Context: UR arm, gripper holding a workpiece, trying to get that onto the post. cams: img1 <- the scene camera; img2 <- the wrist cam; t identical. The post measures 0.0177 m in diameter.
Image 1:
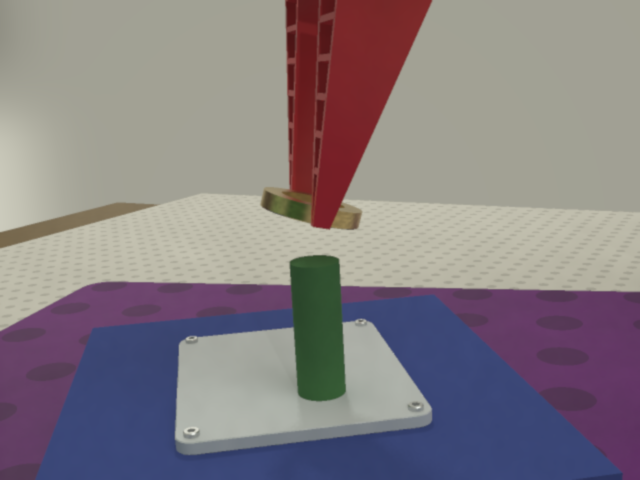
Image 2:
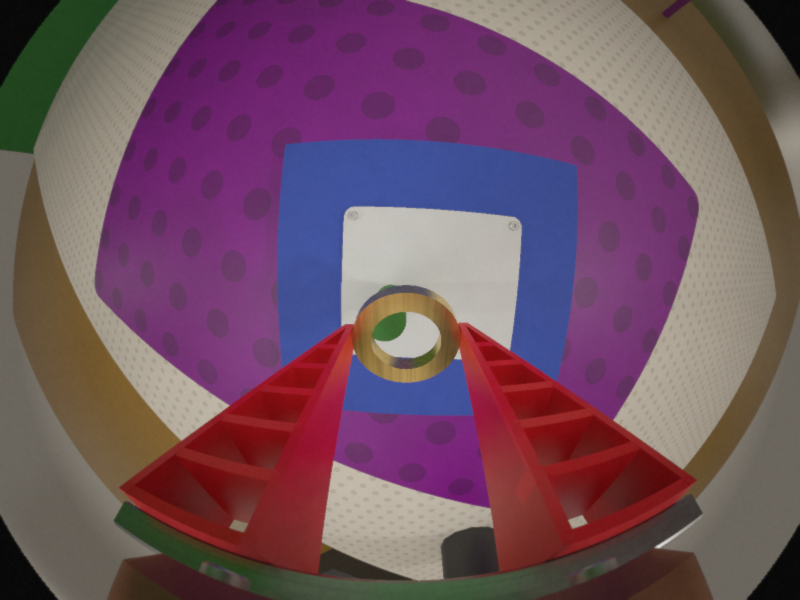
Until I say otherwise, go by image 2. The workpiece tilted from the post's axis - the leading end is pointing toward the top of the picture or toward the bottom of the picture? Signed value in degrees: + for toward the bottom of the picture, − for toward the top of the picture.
-17
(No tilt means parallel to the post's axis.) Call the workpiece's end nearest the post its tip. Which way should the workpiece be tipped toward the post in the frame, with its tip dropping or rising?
dropping
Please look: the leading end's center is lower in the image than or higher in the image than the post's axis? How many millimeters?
Lower, 0.7 mm
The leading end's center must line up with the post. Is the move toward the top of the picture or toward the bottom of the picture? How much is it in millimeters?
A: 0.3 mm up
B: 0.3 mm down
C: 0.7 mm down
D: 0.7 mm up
D
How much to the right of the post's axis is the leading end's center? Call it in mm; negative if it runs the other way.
8.8
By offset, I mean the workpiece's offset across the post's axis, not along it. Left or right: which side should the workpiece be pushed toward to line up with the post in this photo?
left
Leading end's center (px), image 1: [309, 216]
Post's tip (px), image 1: [314, 261]
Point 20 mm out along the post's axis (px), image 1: [311, 205]
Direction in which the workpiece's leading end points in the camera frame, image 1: [-0.23, 0.96, 0.15]
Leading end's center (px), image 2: [406, 332]
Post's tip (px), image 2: [384, 320]
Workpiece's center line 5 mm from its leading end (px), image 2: [406, 340]
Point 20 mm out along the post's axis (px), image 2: [379, 334]
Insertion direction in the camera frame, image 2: [0.02, -0.17, 0.99]
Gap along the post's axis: 14.4 mm
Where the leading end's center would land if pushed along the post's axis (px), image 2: [406, 322]
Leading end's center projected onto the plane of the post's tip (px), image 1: [311, 255]
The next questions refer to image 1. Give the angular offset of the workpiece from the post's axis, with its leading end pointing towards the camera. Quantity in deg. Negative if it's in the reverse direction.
3
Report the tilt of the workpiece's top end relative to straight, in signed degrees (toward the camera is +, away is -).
-3°
